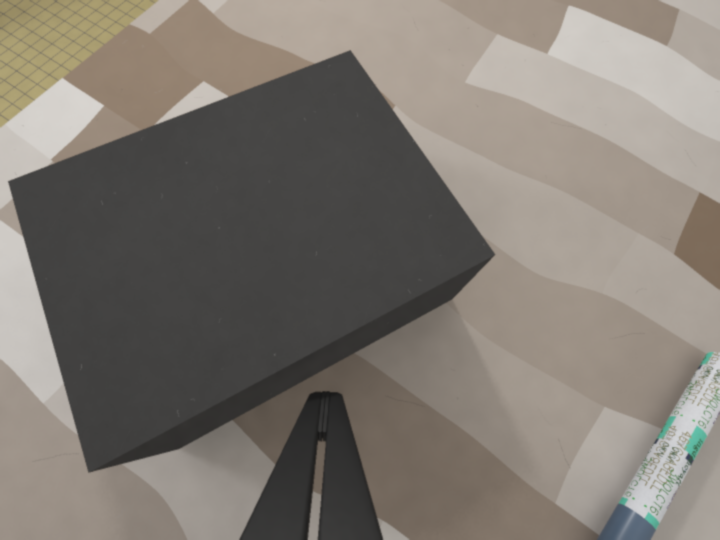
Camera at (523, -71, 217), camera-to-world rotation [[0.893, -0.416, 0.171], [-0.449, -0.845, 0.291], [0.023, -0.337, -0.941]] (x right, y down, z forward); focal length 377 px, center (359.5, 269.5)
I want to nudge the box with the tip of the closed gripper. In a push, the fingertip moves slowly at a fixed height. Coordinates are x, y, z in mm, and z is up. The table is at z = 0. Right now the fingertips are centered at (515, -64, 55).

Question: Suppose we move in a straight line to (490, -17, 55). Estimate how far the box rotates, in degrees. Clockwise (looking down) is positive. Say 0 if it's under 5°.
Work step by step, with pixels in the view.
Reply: The push goes from (326, 395) to (226, 321).
In the view, it goes mostly left.
The center of mass is at (264, 249). Projected to the push's height, it's at (255, 233).
The push's line passes below the center of mass.
Pushing left, below the center of mass, turns it clockwise.
Answer: 17
